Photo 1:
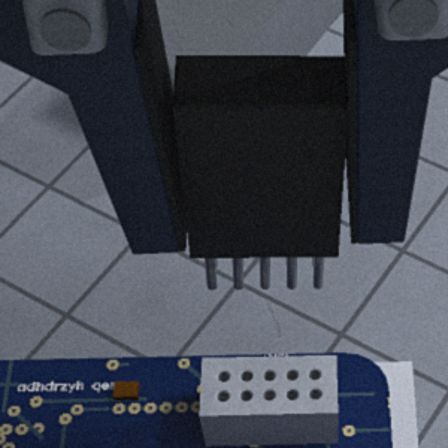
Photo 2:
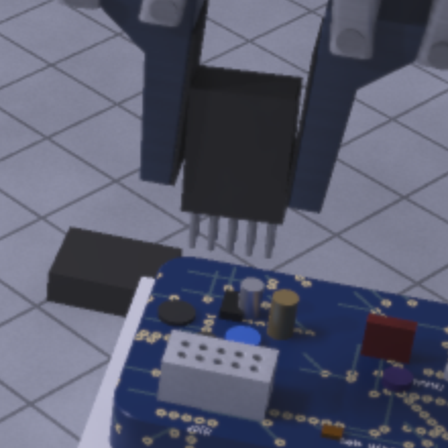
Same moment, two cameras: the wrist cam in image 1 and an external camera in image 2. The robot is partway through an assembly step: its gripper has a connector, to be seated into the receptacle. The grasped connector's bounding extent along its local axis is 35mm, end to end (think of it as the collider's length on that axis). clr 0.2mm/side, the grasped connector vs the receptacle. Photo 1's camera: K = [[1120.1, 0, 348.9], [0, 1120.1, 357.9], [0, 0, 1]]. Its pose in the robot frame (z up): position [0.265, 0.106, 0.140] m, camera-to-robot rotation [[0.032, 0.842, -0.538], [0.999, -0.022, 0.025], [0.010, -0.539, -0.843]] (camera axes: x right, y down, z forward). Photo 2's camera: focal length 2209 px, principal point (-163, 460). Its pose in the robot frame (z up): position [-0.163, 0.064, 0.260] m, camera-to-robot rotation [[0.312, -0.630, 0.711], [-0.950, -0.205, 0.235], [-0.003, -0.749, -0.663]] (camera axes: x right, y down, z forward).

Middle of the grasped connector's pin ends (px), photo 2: (231, 246)
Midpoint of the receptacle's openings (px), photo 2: (220, 355)
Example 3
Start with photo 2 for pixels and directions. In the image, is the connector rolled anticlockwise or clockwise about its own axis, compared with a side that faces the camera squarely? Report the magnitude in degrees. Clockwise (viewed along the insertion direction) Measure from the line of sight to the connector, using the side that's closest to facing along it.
7° clockwise
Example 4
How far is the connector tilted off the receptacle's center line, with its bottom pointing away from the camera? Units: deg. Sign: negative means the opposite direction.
0
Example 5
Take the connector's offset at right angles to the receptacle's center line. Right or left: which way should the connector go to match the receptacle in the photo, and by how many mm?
Right, 0.9 mm
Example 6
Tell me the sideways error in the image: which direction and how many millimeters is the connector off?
Left, 0.9 mm
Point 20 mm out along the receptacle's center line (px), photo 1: (261, 309)
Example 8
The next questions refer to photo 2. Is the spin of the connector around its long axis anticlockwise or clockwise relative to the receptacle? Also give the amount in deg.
1° anticlockwise
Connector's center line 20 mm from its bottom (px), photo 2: (239, 154)
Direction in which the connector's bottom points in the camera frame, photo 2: [0.04, 0.76, 0.65]
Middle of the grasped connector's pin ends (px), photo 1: (265, 275)
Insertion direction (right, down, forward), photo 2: [0.00, 0.75, 0.66]
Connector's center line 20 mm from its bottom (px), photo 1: (263, 173)
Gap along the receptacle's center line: 26.5 mm
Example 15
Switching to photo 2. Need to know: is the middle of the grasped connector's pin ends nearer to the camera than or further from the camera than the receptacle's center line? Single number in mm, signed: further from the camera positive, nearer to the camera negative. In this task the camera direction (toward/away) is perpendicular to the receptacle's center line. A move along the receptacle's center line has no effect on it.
-1.0
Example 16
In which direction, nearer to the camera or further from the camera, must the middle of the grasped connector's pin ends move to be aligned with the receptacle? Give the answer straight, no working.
Further
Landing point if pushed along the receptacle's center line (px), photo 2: (215, 358)
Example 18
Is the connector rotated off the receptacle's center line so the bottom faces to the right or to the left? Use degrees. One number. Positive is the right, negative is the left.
2
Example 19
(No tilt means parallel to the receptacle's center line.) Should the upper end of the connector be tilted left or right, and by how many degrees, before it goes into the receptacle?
Right, 2 degrees
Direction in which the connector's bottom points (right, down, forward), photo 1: [-0.05, 0.54, 0.84]
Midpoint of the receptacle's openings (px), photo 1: (269, 384)
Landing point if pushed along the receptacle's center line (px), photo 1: (274, 379)
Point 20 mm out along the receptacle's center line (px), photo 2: (232, 272)
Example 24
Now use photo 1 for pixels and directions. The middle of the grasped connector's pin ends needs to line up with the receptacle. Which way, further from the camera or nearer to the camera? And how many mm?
1.0 mm nearer
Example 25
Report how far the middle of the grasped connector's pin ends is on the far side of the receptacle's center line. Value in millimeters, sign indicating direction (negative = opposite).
1.0
